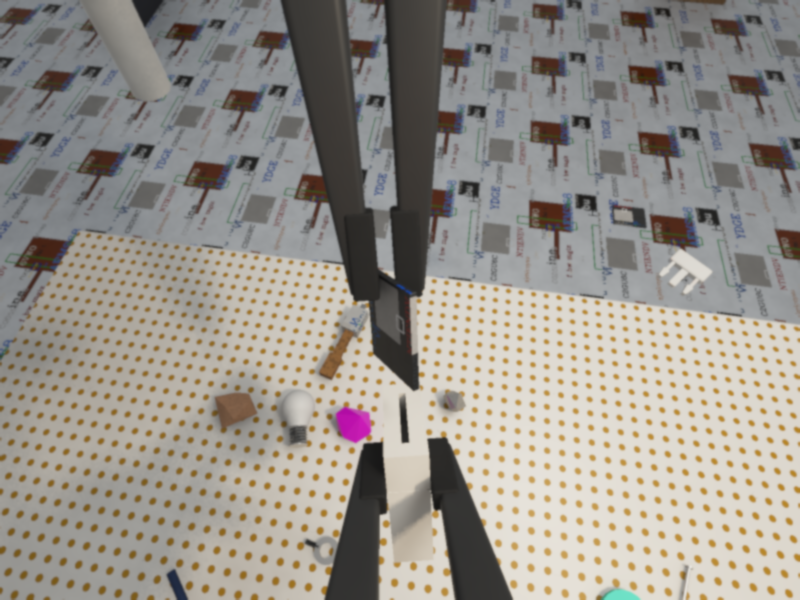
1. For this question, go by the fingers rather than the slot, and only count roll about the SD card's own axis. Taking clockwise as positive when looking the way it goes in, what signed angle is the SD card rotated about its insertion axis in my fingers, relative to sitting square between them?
-30°

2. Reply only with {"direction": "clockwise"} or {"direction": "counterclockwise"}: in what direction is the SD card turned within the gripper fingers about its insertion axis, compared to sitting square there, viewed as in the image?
{"direction": "counterclockwise"}

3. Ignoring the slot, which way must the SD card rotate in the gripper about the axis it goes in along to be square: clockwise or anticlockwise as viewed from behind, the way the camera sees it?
clockwise

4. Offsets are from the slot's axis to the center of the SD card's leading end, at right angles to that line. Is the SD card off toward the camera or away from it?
away

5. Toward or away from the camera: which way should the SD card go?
Toward the camera

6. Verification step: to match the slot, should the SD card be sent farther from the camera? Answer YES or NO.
NO

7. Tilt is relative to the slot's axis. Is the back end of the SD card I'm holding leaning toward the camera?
Yes.

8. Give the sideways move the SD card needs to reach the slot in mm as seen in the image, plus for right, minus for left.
+1.7 mm

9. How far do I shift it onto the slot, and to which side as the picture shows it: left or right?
1.7 mm to the right

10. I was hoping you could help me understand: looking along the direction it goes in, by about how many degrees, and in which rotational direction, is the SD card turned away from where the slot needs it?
30° counterclockwise
